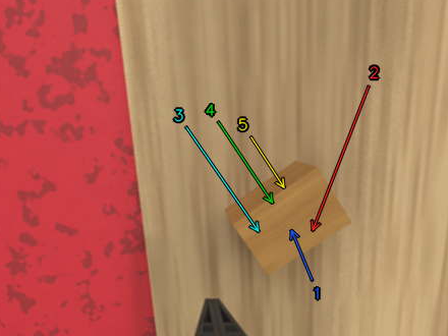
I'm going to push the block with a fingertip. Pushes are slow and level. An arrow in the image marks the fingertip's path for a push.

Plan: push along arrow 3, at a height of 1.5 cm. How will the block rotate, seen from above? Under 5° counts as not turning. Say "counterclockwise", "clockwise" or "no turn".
counterclockwise
